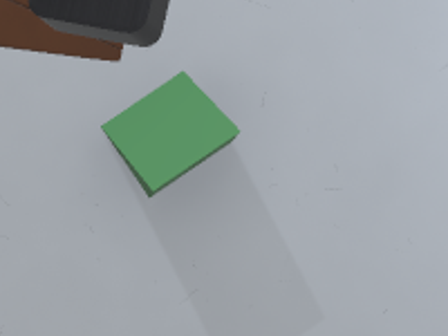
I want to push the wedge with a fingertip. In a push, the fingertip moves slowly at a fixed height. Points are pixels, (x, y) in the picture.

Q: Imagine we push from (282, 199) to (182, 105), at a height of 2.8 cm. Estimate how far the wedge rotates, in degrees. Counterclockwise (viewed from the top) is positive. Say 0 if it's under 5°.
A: 50
